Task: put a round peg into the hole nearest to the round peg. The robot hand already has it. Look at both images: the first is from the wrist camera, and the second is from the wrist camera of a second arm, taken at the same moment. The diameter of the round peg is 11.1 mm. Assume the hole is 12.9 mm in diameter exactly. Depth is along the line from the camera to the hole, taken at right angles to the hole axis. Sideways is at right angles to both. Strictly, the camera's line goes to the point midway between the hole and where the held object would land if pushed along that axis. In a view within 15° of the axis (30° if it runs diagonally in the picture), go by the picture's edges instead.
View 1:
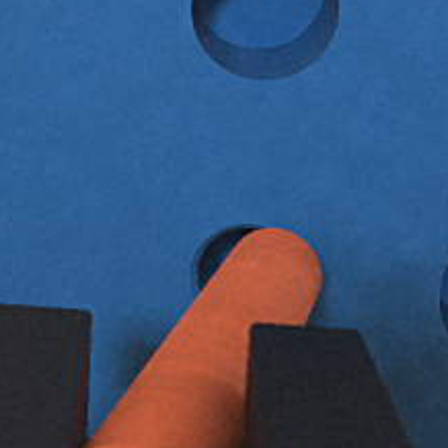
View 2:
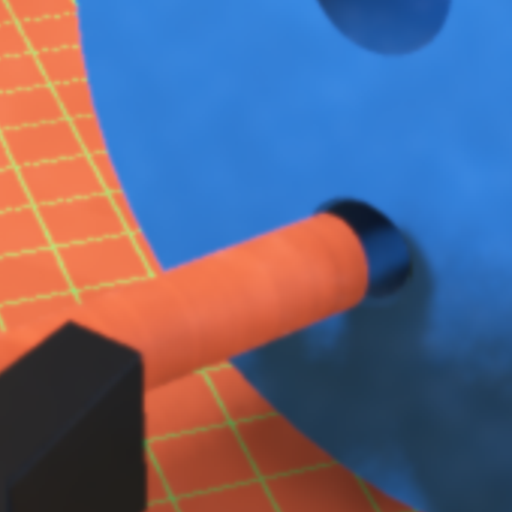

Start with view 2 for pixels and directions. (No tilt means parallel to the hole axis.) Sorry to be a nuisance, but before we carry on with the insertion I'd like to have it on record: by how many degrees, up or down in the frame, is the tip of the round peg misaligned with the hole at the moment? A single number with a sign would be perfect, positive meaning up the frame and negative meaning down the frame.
-15°

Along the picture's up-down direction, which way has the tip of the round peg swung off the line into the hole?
Downward

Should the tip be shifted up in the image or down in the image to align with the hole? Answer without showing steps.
Down

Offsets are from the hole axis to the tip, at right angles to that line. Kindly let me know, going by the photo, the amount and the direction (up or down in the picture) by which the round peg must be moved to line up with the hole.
Down, 1.2 mm

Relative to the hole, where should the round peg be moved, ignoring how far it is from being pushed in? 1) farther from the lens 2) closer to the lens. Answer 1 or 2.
1

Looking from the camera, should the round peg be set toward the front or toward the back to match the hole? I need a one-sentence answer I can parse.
It should be set toward the back.

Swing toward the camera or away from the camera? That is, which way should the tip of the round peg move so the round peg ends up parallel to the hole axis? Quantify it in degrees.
Away, 5°

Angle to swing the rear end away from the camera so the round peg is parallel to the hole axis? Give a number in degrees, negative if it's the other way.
-5
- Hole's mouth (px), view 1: [247, 278]
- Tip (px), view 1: [274, 273]
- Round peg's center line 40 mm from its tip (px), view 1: [189, 416]
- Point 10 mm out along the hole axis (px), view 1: [250, 313]
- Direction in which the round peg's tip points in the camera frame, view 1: [0.32, -0.08, 0.94]
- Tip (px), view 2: [333, 261]
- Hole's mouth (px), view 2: [359, 253]
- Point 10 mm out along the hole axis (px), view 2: [312, 292]
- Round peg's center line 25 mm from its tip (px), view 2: [160, 329]
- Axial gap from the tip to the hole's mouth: 10.0 mm
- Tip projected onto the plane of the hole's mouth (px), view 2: [380, 222]
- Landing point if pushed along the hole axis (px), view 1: [269, 240]
